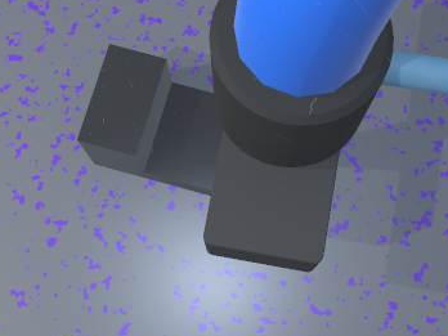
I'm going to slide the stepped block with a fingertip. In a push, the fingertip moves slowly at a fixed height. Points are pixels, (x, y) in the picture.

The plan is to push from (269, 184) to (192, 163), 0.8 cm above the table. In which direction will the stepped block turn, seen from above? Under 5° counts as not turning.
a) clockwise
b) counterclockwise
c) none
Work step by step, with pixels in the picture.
In the picture, it goes mostly left.
The center of mass is at (149, 122). Projected to the push's height, it's at (152, 128).
The push's line passes below the center of mass.
Pushing left, below the center of mass, turns it clockwise.
Answer: a
